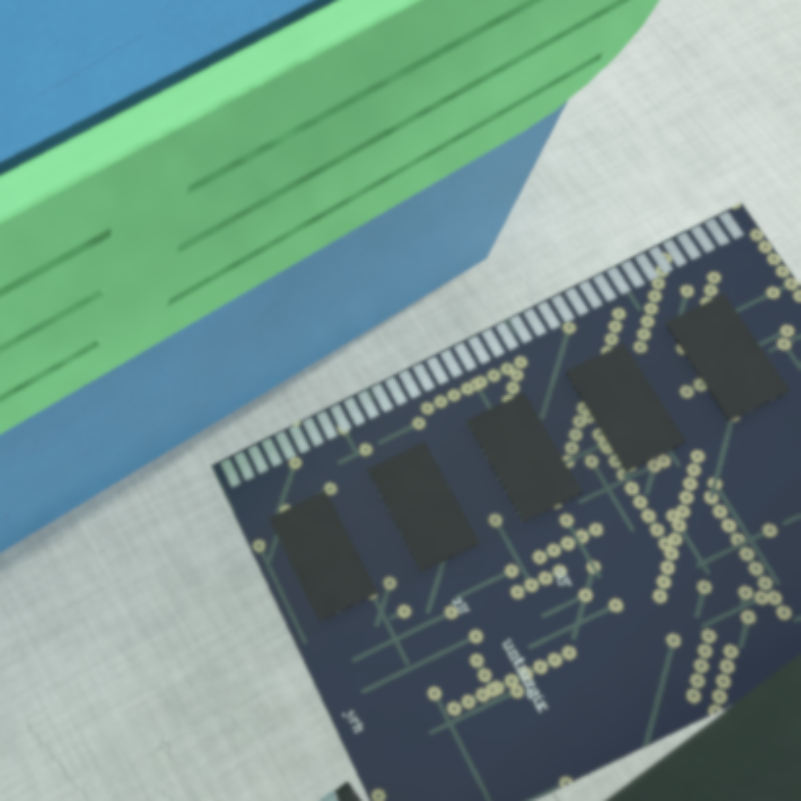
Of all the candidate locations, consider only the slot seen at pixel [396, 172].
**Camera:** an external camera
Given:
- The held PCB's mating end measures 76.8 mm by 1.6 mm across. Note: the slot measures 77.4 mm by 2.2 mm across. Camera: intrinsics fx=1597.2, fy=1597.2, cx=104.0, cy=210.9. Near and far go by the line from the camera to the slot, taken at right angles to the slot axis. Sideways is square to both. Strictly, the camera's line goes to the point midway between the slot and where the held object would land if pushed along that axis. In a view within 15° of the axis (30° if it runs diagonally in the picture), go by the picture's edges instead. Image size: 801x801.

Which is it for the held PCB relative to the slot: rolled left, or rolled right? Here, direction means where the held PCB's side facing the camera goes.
left

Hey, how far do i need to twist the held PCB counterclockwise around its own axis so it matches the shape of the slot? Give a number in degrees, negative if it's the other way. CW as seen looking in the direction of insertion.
-17.5

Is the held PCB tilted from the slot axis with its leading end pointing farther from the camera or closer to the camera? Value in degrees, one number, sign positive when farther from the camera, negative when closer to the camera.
5.1

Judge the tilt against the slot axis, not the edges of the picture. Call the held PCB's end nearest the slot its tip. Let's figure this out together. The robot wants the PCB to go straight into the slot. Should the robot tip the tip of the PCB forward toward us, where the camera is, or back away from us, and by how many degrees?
Forward toward us, 5.1 degrees.

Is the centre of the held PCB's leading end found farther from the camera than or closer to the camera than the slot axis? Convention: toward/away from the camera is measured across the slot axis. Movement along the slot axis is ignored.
closer

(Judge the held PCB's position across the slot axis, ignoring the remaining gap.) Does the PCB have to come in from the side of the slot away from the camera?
No

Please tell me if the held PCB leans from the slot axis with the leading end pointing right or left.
right

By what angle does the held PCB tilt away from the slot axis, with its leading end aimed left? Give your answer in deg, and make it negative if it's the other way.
-9.2
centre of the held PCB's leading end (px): (474, 336)
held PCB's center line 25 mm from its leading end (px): (573, 505)
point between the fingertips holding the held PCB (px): (649, 640)
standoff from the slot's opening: 26 mm
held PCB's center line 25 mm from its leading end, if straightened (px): (602, 489)
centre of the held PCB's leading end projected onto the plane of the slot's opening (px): (354, 192)
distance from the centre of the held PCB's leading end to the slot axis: 8 mm
